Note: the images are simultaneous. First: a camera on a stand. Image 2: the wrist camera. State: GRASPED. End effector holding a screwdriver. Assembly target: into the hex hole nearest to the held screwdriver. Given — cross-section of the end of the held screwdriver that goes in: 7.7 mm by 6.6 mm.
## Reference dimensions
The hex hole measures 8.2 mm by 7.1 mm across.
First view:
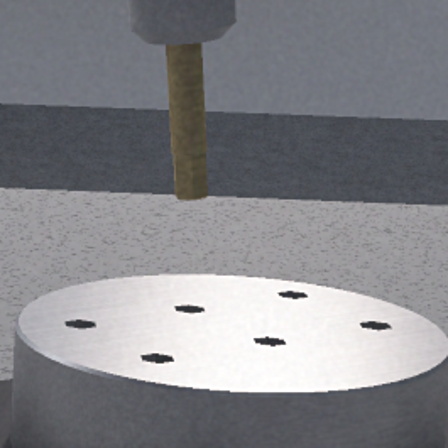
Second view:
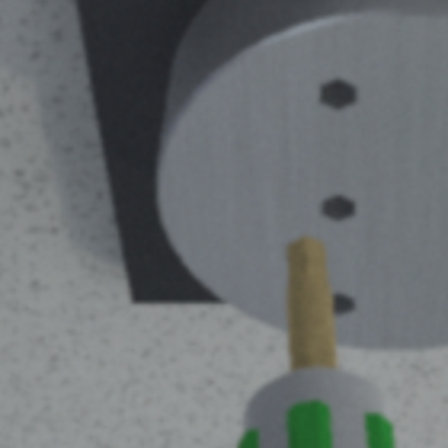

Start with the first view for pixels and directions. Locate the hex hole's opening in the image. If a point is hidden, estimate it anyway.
[157, 358]
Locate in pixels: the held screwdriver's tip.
[191, 197]
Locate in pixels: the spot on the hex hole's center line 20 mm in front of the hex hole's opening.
[162, 271]
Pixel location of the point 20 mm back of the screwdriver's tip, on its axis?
[186, 106]
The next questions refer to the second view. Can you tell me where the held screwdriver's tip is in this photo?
[305, 249]
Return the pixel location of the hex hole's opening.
[337, 94]
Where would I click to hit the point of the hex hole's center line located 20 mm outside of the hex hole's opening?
[336, 167]
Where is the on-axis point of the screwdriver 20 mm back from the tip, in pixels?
[311, 334]
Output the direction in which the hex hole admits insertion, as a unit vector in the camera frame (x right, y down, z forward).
[0.00, -0.80, 0.61]
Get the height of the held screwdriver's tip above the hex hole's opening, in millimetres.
37 mm
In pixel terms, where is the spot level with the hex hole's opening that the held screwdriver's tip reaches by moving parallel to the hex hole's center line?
[310, 105]
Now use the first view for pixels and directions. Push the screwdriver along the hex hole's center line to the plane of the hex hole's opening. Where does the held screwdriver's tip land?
[182, 362]
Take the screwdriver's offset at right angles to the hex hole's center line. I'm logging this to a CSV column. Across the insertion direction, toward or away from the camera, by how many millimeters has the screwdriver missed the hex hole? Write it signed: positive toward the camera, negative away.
2
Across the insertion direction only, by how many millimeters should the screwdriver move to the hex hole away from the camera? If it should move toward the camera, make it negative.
+2 mm
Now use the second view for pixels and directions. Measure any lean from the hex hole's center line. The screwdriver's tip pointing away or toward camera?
away
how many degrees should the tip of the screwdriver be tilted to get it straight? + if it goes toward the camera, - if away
+5°
